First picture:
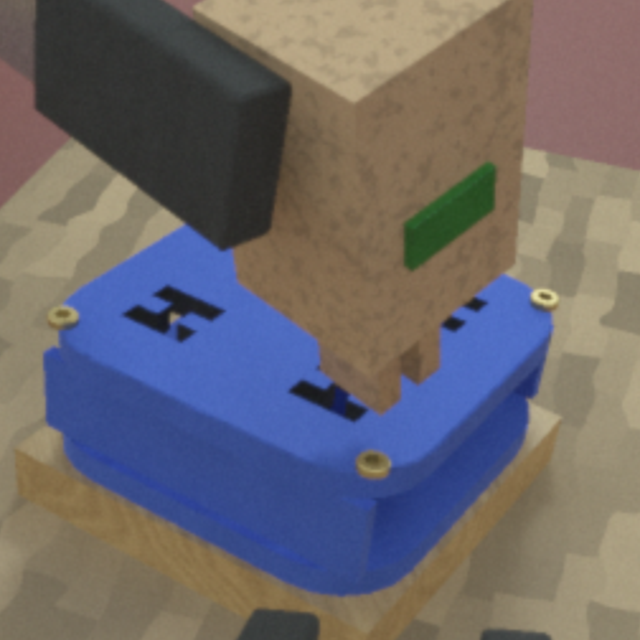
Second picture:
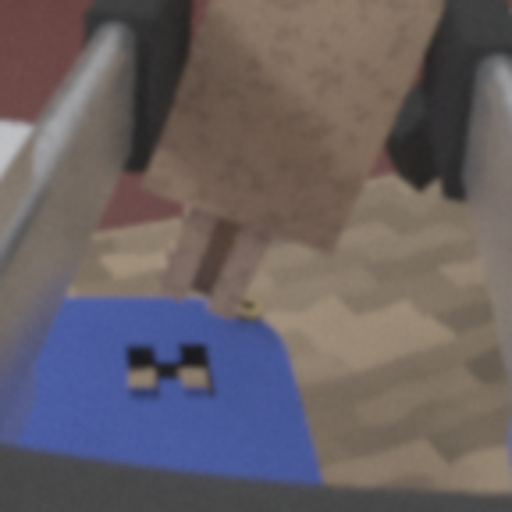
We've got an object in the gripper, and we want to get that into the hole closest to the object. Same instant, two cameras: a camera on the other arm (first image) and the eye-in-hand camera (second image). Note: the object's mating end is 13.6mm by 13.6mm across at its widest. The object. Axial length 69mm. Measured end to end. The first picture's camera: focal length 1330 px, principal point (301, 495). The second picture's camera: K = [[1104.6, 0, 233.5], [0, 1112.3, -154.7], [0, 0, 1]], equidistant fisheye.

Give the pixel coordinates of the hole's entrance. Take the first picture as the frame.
(341, 388)
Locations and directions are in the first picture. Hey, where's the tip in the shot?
(380, 372)
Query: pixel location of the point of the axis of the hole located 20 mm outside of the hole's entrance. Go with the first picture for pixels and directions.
(354, 289)
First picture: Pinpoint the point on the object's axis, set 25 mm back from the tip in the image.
(374, 260)
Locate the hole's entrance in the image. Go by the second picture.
(169, 370)
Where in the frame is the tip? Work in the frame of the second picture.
(199, 286)
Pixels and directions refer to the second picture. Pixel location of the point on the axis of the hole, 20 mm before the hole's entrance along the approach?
(173, 276)
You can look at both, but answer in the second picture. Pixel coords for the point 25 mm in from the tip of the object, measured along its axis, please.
(250, 166)
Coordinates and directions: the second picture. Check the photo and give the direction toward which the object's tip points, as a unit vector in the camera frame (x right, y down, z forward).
[-0.34, 0.92, 0.20]
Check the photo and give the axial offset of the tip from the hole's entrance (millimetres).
11
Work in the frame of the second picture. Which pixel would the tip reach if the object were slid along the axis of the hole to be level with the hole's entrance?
(196, 334)
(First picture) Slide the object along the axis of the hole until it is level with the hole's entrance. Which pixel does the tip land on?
(372, 425)
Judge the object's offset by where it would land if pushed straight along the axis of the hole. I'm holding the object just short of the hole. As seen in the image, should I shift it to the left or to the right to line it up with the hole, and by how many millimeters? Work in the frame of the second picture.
To the left, 4 mm
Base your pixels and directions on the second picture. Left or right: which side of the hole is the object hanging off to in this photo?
right
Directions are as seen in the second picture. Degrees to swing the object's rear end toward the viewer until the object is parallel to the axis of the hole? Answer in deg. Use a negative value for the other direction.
2
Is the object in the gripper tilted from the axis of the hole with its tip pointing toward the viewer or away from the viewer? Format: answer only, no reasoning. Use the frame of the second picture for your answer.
Toward
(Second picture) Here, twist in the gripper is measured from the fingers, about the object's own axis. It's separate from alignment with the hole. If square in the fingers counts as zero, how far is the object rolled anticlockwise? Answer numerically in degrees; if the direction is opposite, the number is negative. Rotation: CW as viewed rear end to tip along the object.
0
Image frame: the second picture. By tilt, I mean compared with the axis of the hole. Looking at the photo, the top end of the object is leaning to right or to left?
right
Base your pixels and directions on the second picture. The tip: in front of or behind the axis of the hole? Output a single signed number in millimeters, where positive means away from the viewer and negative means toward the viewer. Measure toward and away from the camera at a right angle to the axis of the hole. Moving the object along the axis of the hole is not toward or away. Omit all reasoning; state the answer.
10
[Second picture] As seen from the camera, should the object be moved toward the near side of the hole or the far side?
near
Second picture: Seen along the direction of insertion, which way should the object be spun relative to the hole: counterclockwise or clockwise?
It should be spun counterclockwise.
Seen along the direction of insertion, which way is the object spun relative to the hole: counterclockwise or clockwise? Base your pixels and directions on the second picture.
It's spun clockwise.
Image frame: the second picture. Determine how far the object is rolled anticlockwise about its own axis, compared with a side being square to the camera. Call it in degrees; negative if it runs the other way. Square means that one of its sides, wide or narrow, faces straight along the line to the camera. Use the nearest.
6
